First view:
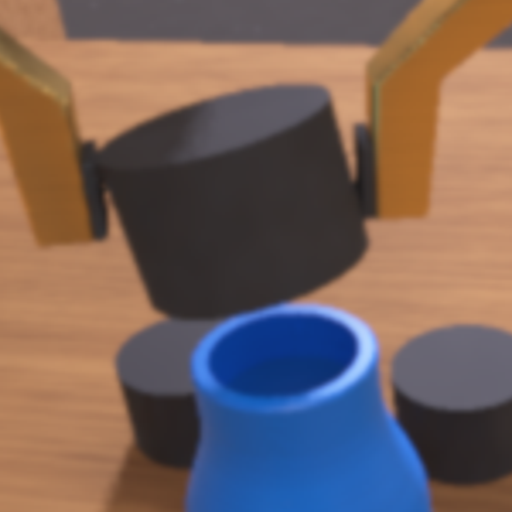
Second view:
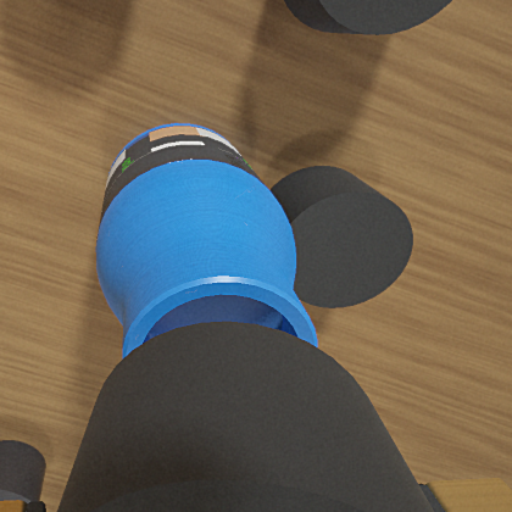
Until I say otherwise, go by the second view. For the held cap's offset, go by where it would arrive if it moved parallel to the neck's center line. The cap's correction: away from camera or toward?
Away from the camera.

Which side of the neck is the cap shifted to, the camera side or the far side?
The camera side, 0.6 mm.

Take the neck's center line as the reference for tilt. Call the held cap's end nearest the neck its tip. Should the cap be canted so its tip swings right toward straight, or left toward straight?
Left

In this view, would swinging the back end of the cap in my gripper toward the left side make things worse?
Yes

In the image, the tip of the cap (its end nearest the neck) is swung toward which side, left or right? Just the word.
right

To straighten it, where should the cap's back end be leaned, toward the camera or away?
It should be leaned away from the camera.

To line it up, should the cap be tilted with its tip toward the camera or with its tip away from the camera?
Tilt it 11° with its tip toward the camera.

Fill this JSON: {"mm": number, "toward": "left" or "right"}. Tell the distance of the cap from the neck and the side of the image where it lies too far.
{"mm": 1.8, "toward": "left"}
